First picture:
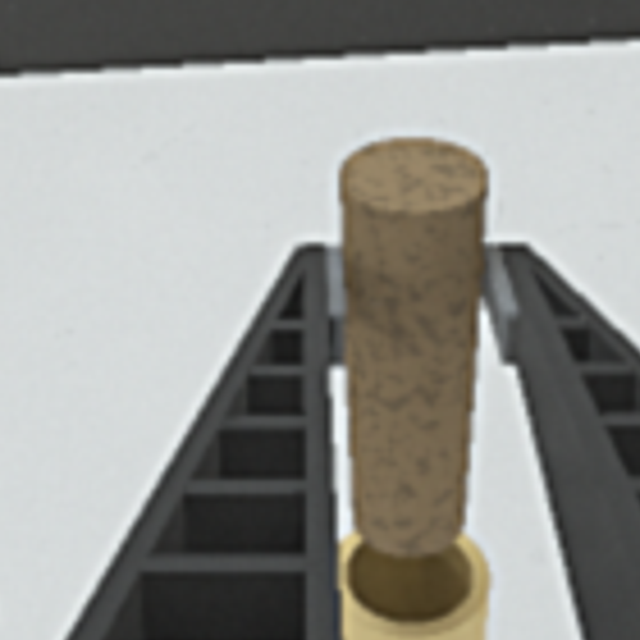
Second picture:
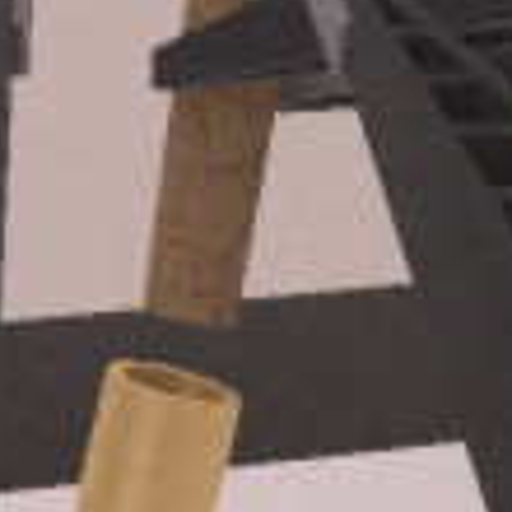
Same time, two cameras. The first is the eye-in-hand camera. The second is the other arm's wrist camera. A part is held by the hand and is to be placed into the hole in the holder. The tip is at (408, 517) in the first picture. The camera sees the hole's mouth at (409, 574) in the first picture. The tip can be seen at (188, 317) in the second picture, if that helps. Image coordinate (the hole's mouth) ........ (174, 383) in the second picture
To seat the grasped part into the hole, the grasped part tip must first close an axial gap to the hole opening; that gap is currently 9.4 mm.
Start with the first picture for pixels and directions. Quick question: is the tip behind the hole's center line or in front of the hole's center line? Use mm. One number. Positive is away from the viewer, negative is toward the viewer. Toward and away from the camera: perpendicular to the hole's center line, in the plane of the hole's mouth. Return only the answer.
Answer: 0.0
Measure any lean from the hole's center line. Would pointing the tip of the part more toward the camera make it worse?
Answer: Yes
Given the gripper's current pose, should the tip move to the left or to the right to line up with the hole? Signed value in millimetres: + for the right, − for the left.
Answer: +0.3
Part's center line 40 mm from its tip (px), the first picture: (413, 217)
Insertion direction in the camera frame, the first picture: [0.01, 0.80, 0.60]
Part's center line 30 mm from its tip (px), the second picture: (223, 103)
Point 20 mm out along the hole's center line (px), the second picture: (208, 243)
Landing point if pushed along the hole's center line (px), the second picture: (173, 383)
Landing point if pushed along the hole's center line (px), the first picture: (406, 574)
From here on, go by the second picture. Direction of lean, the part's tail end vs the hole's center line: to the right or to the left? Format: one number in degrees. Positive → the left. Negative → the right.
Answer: +4
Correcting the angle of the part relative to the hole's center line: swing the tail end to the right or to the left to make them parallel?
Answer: Right
